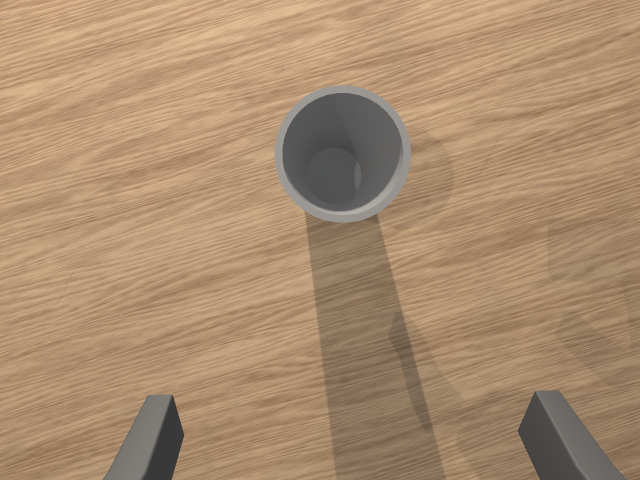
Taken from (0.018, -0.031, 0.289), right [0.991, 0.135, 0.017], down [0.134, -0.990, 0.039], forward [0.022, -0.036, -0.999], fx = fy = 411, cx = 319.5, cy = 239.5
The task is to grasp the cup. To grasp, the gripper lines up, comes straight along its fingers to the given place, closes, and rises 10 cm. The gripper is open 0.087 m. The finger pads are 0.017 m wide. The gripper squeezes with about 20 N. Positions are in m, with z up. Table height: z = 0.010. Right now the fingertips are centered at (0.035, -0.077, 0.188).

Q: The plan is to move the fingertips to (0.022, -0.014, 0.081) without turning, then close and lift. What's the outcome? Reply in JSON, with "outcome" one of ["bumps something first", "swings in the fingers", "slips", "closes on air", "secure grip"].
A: {"outcome": "secure grip"}

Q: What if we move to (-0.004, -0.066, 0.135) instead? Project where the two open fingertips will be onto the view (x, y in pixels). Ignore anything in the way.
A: (125, 308) and (356, 306)

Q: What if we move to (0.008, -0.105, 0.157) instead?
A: (118, 446) and (385, 443)

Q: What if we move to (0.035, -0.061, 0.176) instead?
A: (201, 339) and (513, 337)

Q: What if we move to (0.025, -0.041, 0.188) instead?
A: (157, 267) and (509, 265)
